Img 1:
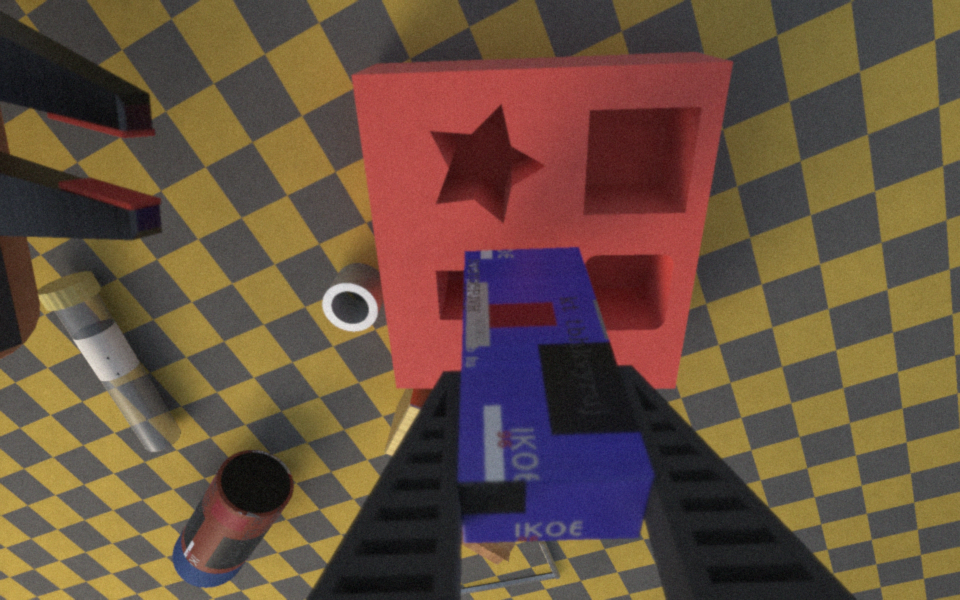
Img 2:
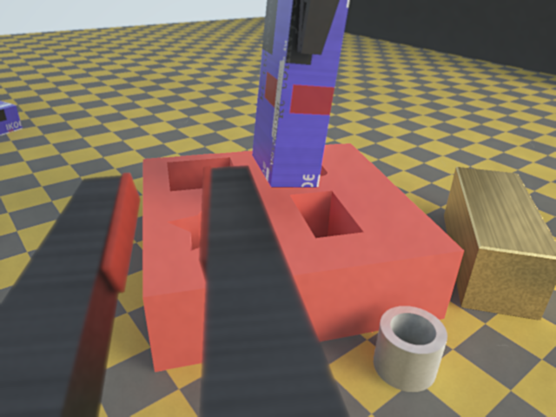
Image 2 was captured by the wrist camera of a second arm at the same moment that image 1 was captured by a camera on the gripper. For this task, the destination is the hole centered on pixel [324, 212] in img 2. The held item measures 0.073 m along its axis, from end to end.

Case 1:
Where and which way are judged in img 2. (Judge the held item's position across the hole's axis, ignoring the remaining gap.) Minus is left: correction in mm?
16 mm

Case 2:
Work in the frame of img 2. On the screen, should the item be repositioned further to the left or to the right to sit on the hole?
It should be repositioned further to the right.

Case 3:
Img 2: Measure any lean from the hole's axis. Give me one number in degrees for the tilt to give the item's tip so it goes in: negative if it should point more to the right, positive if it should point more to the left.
-5°

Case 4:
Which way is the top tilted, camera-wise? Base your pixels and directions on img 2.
Away from the camera.

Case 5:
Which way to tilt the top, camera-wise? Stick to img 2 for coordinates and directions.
Toward the camera.

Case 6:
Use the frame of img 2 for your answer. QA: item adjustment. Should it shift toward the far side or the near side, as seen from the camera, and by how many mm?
Near side, 5 mm

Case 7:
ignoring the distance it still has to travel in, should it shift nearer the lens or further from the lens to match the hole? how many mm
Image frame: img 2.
nearer the lens, 5 mm
